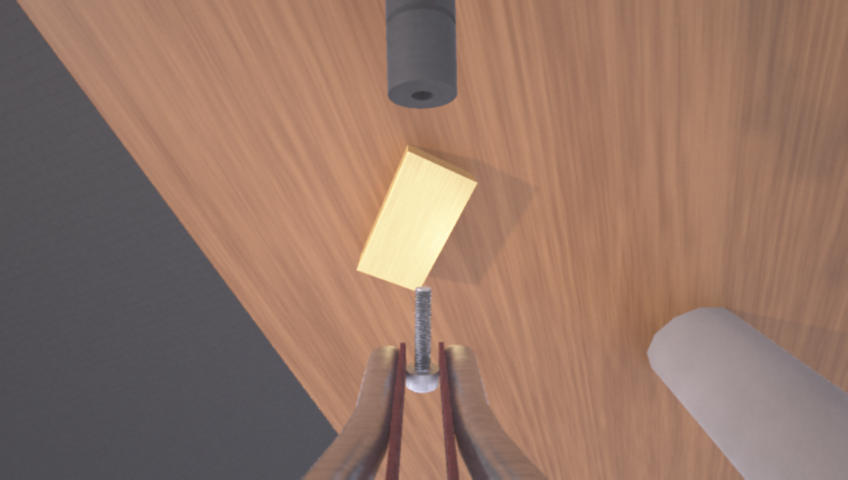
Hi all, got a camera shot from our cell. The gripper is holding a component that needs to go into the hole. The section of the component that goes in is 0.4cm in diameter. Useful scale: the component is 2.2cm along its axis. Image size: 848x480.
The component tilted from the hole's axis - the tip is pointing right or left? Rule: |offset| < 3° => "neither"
neither

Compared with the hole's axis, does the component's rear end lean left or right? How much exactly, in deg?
2° left
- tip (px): (423, 287)
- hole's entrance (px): (422, 95)
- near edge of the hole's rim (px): (422, 91)
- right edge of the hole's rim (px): (433, 95)
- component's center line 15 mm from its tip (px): (422, 353)
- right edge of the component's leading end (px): (432, 288)
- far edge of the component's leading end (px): (423, 286)
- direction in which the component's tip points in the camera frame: [0.01, -1.00, -0.04]
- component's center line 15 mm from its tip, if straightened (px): (424, 353)
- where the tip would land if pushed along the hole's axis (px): (418, 95)
